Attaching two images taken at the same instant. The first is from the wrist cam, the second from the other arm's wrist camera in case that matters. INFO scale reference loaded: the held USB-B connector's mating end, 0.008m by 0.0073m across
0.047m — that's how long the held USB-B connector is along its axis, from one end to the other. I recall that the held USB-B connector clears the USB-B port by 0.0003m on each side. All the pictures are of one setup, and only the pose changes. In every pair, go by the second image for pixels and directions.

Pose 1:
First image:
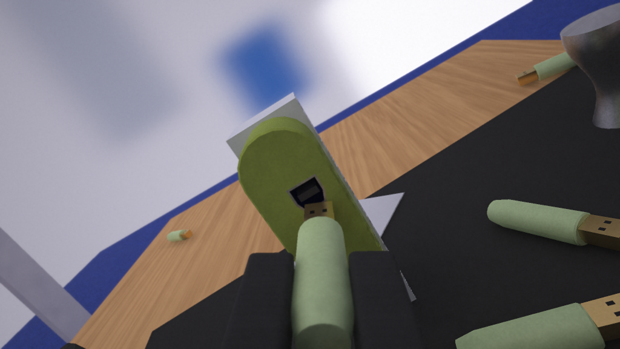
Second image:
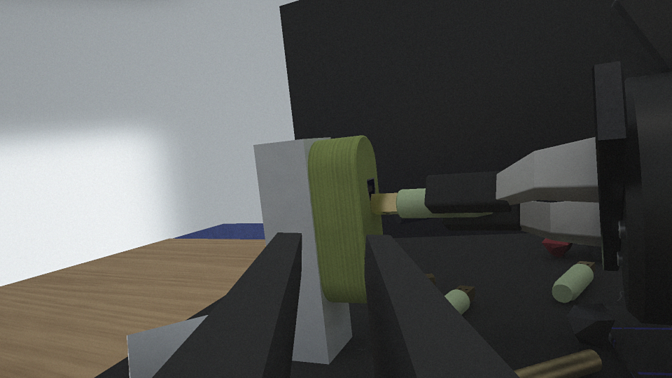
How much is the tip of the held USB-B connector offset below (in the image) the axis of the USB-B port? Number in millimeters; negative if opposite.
6.6
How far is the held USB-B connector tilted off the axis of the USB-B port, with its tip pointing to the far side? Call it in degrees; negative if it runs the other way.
6
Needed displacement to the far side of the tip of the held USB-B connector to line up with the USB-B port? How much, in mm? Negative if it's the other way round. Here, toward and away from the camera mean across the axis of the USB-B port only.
-0.7
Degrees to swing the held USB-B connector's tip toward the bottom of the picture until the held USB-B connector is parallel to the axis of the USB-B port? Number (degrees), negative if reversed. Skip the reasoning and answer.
1
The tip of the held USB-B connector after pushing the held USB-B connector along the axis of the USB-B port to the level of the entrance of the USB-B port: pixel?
(373, 204)
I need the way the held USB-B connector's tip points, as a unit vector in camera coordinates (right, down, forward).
[-0.87, 0.04, 0.50]
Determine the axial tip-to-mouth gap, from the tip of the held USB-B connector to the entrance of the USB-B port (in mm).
0.6 mm

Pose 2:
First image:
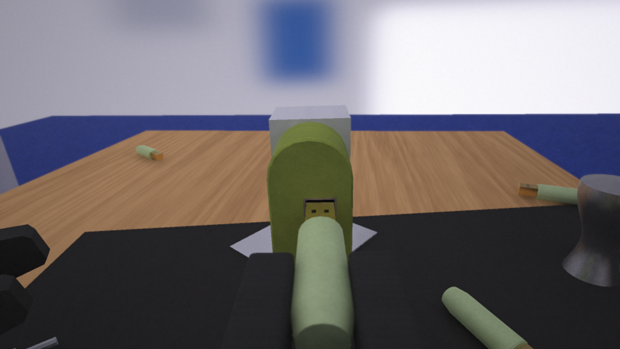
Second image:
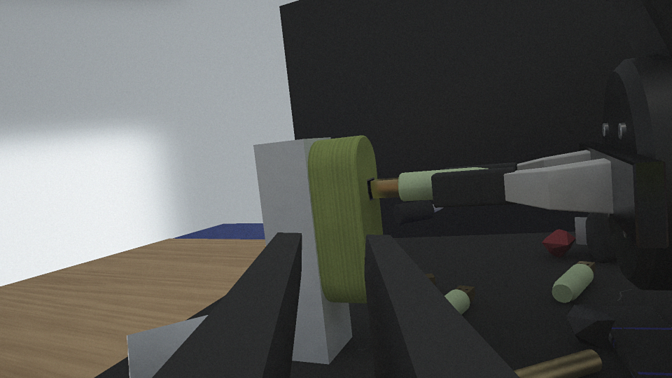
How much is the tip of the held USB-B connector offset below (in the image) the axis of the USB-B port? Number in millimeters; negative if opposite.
0.0
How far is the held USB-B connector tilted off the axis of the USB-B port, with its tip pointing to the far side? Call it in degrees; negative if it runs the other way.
0
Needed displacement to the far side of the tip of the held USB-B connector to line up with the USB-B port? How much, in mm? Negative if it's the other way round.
0.0
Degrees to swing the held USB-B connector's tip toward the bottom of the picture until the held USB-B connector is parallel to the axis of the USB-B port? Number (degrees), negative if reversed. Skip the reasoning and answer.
0
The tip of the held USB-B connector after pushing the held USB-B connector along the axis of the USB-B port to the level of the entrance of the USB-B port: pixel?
(371, 189)
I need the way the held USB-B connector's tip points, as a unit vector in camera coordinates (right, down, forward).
[-0.91, 0.06, 0.40]
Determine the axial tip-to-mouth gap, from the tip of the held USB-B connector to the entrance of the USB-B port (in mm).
1.0 mm

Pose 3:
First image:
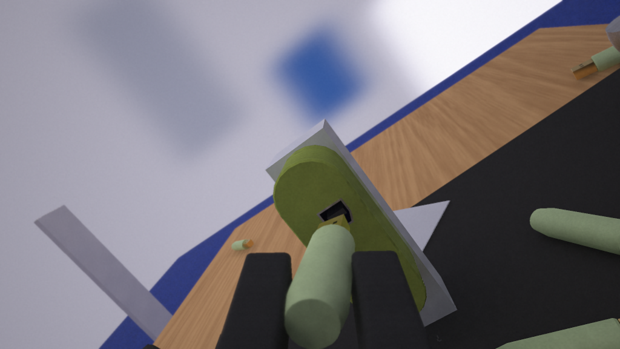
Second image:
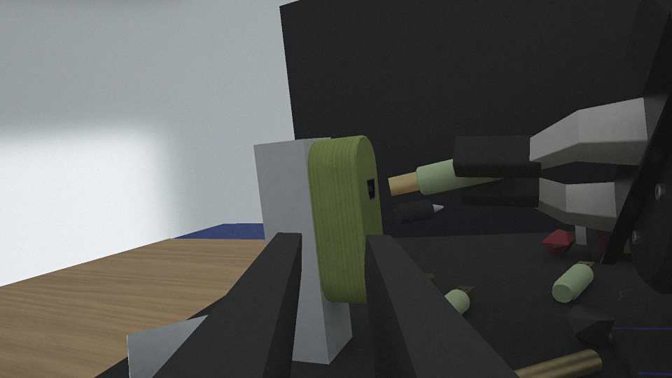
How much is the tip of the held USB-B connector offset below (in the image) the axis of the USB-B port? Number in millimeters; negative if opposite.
0.0
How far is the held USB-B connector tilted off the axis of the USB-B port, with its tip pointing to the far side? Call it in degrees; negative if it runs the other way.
1
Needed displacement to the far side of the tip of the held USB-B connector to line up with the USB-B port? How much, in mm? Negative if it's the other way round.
0.2
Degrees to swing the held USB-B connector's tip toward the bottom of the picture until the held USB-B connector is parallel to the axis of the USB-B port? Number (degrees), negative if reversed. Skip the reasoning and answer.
-9
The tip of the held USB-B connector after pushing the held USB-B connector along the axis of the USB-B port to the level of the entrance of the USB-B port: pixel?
(371, 189)
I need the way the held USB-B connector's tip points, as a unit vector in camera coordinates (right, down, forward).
[-0.89, 0.21, 0.41]
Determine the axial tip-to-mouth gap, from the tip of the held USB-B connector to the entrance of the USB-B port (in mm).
9.1 mm
